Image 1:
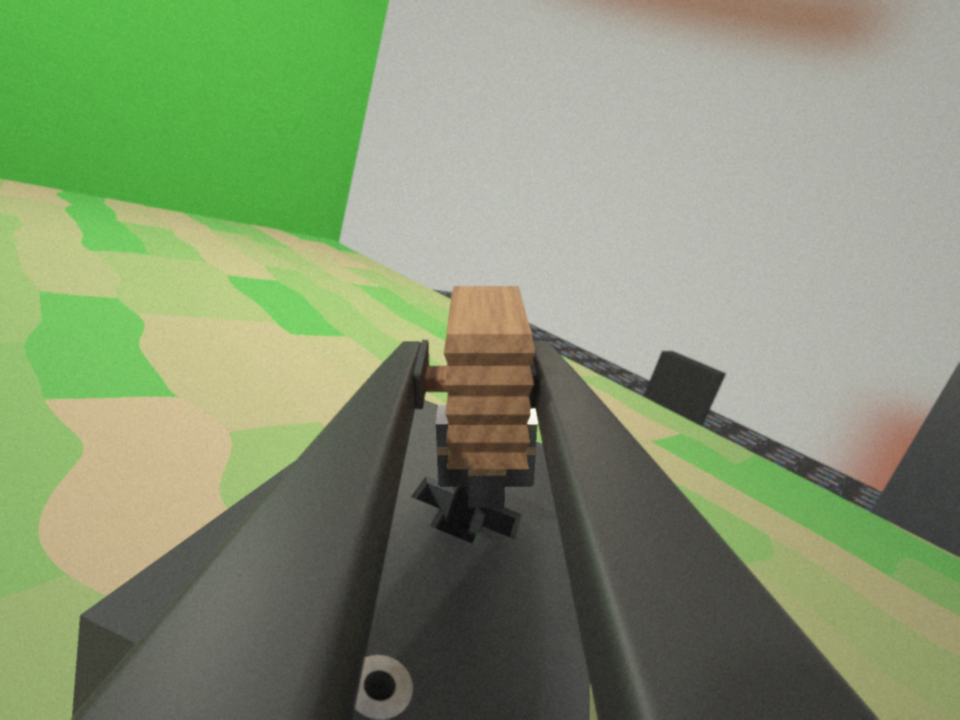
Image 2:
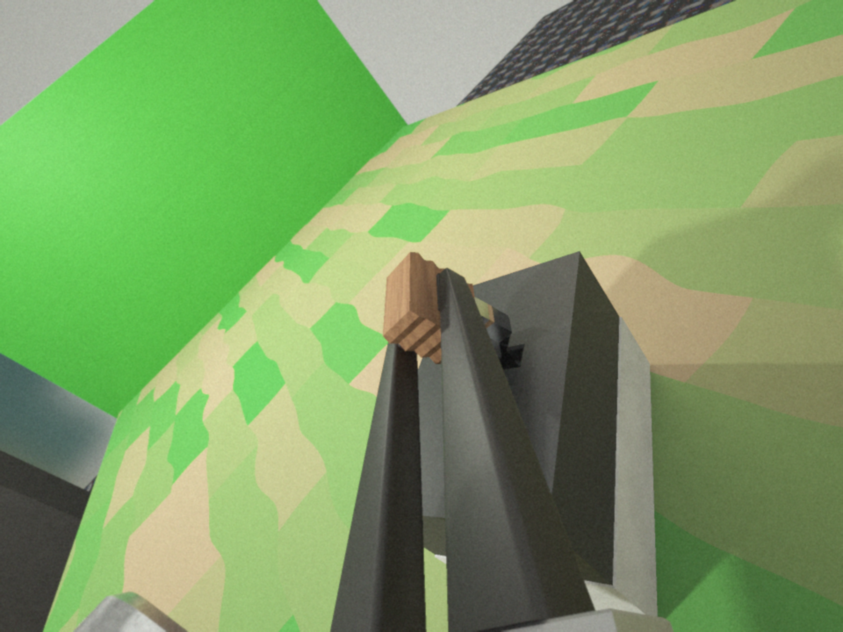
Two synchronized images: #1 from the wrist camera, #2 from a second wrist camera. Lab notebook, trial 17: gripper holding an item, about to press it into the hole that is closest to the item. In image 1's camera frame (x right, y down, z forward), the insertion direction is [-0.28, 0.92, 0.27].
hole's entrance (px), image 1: (467, 505)
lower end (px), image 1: (485, 476)
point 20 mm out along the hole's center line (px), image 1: (493, 426)
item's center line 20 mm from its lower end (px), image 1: (486, 400)
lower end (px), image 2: (490, 340)
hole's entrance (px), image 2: (493, 360)
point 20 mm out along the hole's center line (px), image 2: (462, 325)
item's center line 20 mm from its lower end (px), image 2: (447, 318)
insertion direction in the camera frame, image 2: [0.60, 0.64, 0.47]
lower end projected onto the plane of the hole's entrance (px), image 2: (499, 350)
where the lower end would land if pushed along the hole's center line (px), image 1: (478, 498)
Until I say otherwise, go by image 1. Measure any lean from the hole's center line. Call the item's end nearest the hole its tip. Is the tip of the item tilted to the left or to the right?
The tip is tilted to the right.
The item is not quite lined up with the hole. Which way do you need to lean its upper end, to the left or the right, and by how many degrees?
To the right, 14°
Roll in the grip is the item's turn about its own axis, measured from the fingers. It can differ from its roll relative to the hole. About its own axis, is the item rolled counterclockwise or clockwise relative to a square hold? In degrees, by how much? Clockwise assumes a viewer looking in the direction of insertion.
0 degrees
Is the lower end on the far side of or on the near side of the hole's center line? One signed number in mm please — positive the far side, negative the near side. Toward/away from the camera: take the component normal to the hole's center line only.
+4
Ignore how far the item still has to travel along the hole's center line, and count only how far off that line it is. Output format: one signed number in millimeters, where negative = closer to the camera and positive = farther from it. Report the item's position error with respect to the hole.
4
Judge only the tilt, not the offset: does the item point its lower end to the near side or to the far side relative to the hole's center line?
far side
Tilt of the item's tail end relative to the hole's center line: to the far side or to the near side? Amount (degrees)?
12 degrees to the near side
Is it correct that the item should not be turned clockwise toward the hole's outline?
No
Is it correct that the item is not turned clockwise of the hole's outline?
Yes
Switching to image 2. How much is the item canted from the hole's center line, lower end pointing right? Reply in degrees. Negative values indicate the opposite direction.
+18
